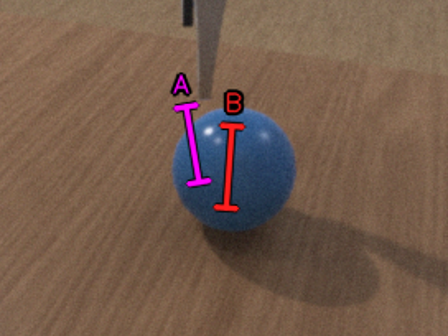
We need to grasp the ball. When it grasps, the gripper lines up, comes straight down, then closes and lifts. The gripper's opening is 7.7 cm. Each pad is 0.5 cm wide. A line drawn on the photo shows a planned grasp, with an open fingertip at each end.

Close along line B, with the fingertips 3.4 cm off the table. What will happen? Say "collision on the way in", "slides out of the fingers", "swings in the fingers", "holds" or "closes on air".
holds
